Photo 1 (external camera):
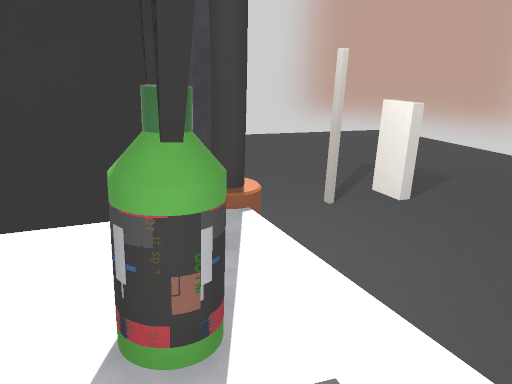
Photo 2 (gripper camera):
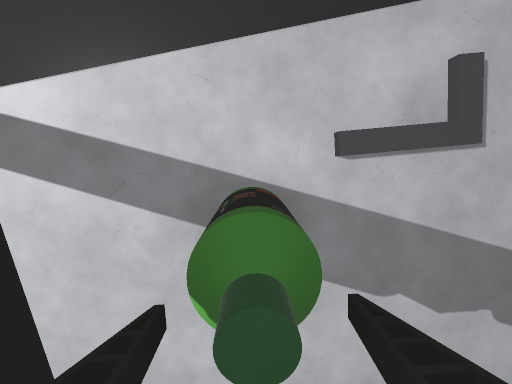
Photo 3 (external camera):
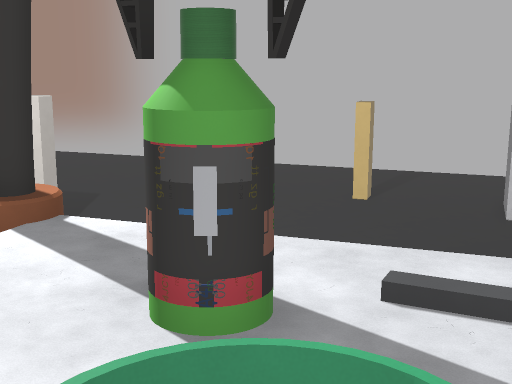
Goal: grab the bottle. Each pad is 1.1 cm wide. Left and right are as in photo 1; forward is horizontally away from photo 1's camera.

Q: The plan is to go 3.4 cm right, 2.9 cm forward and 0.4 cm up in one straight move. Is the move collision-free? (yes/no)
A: yes
